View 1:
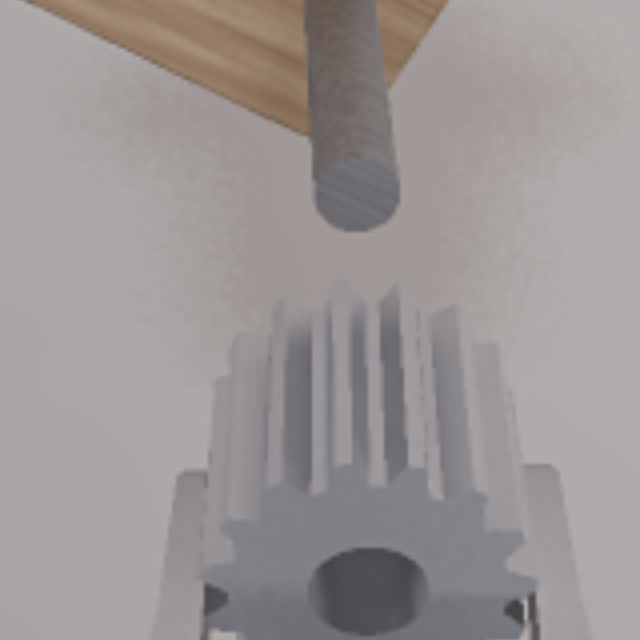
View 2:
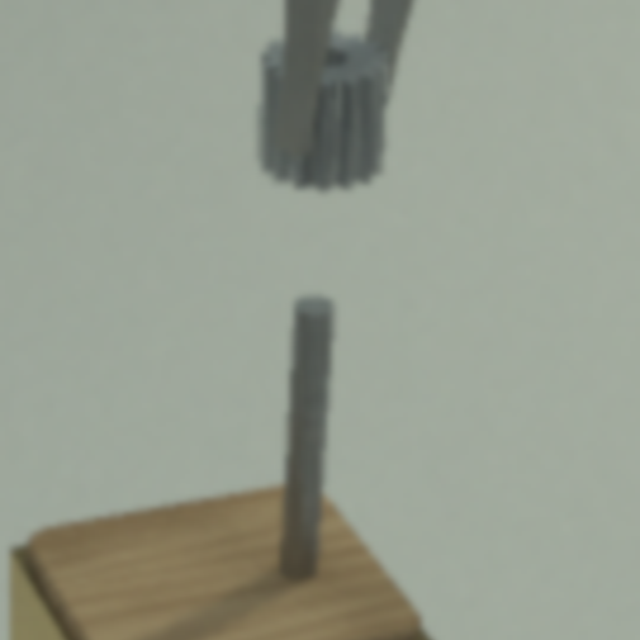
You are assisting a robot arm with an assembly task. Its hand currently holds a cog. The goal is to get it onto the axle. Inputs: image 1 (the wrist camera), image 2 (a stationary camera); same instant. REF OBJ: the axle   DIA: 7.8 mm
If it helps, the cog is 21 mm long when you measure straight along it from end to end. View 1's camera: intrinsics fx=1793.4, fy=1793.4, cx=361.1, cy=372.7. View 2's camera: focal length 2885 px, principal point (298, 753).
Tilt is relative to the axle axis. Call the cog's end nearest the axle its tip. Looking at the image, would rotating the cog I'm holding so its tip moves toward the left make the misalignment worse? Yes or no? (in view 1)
No
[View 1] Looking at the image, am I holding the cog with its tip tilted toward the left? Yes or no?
No
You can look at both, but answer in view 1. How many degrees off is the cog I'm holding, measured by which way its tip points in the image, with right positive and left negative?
1.9°
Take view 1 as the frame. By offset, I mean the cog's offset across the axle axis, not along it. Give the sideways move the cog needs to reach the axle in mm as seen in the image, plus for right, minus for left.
+1.0 mm
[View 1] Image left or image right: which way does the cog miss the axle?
Image left
